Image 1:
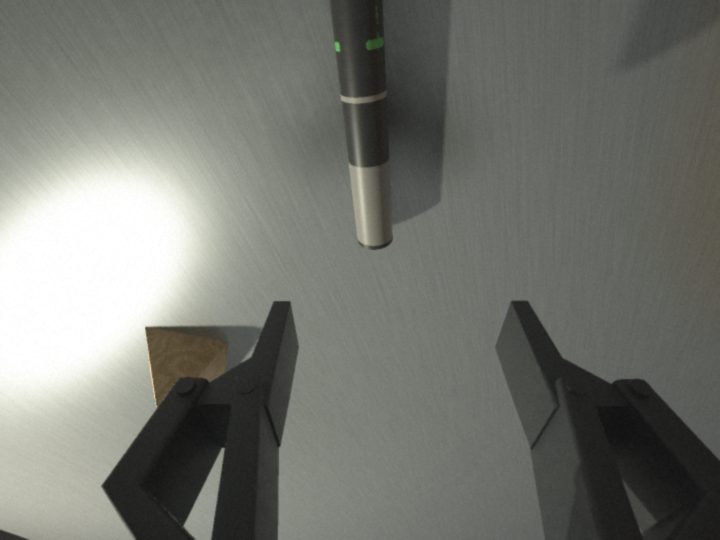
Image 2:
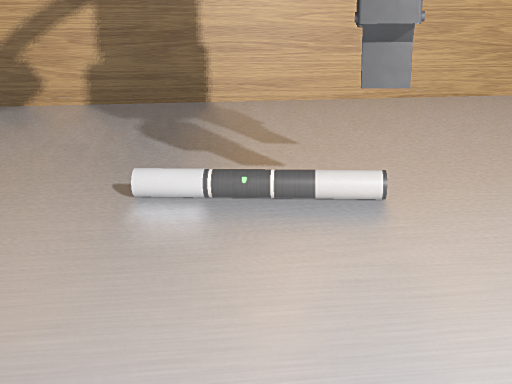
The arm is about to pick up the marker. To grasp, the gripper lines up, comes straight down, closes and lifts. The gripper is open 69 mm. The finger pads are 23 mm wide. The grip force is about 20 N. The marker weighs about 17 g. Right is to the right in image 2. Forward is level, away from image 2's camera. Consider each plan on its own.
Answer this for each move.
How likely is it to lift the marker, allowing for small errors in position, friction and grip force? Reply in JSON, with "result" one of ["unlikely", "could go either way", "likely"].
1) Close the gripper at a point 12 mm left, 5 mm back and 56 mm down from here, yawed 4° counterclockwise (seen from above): {"result": "likely"}
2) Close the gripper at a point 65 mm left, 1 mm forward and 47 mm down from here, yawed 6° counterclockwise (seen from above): {"result": "unlikely"}
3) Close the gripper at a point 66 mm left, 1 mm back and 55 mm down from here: {"result": "likely"}
